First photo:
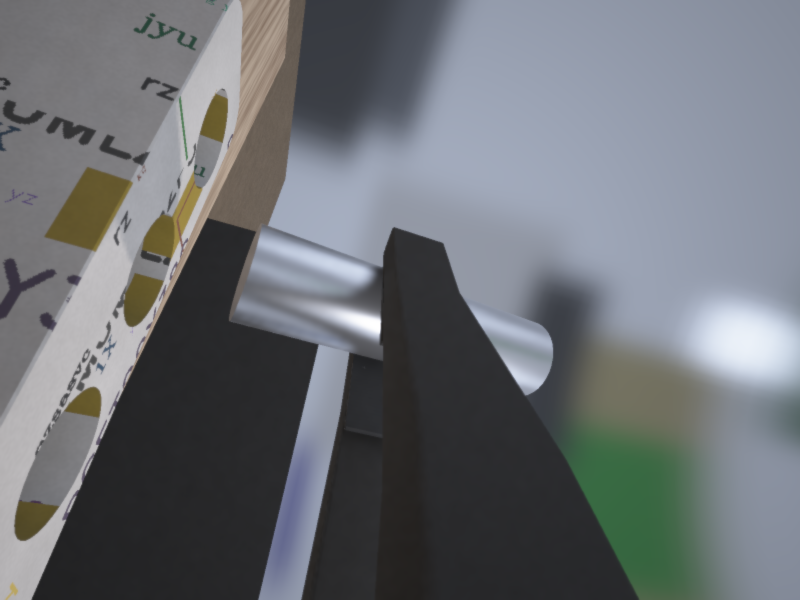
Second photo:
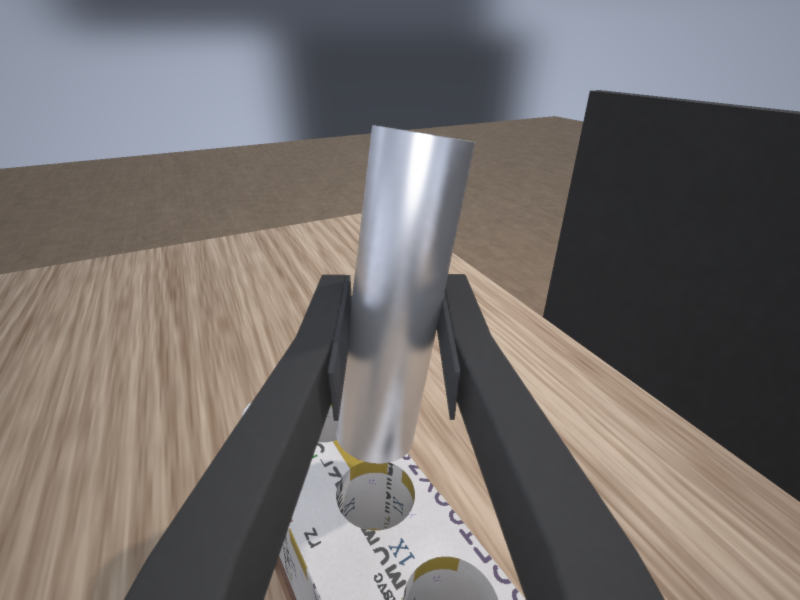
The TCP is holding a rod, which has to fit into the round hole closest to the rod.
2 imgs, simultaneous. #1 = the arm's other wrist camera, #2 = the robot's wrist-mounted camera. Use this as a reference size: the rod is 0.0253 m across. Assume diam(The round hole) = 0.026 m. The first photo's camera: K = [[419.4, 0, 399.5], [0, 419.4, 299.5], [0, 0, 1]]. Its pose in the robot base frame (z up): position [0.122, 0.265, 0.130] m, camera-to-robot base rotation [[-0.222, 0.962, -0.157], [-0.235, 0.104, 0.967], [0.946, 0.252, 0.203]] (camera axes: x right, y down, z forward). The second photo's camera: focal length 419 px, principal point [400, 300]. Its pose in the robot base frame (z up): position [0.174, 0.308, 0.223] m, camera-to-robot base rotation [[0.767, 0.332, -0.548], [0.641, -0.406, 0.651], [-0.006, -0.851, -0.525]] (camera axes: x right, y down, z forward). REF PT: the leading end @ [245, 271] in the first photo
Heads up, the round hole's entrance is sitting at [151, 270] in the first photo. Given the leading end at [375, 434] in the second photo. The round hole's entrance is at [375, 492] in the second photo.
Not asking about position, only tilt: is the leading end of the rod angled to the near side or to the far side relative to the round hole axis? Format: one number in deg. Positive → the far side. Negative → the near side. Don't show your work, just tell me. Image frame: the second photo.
-7
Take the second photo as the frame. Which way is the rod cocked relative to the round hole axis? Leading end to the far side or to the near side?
near side
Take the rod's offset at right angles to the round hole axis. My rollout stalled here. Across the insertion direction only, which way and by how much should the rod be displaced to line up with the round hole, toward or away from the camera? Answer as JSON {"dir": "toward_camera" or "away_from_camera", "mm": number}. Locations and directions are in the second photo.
{"dir": "toward_camera", "mm": 8}
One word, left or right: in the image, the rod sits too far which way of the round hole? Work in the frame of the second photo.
left
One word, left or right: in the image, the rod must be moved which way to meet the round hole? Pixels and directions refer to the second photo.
right
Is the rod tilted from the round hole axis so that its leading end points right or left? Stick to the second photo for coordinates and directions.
left
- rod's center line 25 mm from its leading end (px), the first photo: [338, 300]
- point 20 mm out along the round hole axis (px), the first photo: [244, 295]
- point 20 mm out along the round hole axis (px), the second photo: [377, 450]
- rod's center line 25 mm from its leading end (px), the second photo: [385, 369]
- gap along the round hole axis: 18 mm
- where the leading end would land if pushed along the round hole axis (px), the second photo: [373, 471]
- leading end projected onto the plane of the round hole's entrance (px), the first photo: [166, 249]
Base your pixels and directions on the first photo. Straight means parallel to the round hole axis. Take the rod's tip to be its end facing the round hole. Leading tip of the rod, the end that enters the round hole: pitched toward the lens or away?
Toward the lens
